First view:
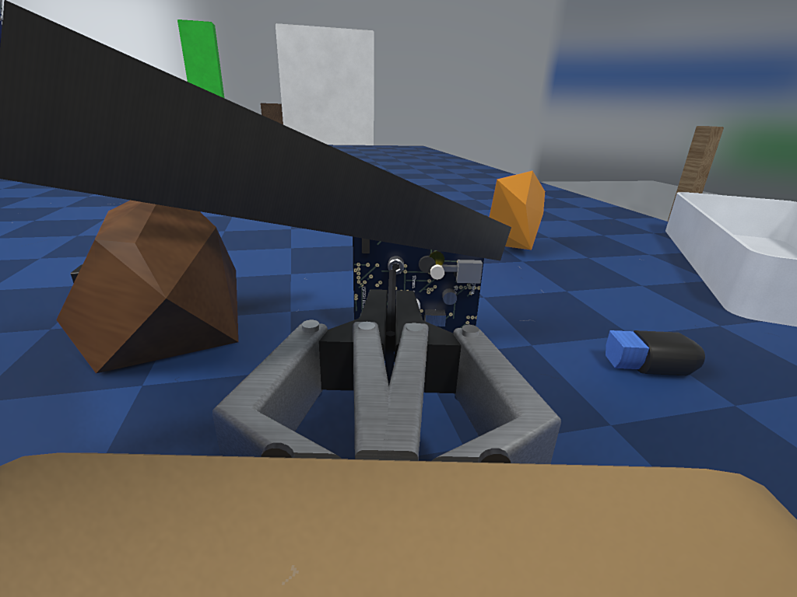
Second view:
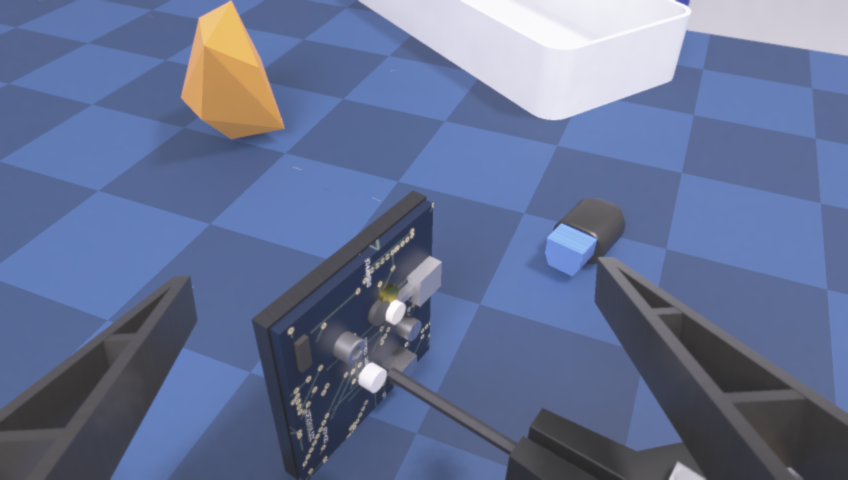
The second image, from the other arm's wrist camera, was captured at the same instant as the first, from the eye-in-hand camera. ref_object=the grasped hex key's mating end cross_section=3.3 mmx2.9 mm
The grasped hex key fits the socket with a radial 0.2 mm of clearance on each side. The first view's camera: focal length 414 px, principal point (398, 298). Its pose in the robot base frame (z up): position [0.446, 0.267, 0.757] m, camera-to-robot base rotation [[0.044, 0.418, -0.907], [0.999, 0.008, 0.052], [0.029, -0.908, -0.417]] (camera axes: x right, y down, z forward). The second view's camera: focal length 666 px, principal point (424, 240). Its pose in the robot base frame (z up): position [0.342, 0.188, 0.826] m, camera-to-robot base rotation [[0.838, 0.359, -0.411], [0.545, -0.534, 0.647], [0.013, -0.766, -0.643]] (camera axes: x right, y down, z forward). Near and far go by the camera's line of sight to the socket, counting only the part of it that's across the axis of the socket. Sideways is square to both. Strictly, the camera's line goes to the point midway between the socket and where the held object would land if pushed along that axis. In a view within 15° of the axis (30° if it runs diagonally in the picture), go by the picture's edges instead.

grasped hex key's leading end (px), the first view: (392, 272)
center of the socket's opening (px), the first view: (396, 267)
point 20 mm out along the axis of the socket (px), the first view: (395, 283)
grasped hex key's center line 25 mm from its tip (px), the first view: (391, 297)
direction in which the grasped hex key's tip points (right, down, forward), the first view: [0.00, -0.45, 0.89]
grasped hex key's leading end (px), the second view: (389, 372)
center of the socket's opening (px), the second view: (357, 352)
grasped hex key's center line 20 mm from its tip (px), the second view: (456, 413)
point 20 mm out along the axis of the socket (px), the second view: (419, 389)
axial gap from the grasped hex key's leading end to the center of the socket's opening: 11.9 mm
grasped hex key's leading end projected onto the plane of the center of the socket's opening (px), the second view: (353, 351)
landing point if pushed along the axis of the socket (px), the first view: (392, 263)
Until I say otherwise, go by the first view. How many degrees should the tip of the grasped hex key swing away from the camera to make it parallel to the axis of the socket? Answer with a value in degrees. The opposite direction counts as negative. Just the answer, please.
2
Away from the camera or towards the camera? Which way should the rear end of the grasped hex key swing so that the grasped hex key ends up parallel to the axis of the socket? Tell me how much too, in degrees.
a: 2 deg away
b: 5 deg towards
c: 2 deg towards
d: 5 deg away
c
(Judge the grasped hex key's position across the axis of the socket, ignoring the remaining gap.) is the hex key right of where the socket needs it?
no
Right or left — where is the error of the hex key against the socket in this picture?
Left
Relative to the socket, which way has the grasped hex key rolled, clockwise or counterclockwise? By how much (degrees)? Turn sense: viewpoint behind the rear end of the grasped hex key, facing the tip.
Can't tell exactly from this view: probably between 18 deg clockwise and 11 deg counterclockwise. I'd look again from closer, or from another side.
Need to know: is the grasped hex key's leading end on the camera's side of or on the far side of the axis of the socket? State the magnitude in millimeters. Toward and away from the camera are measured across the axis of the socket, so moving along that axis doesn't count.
2.0 mm to the camera's side
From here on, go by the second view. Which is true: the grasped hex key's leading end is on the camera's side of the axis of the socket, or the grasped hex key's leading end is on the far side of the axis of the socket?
camera's side
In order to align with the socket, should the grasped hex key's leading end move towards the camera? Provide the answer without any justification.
no
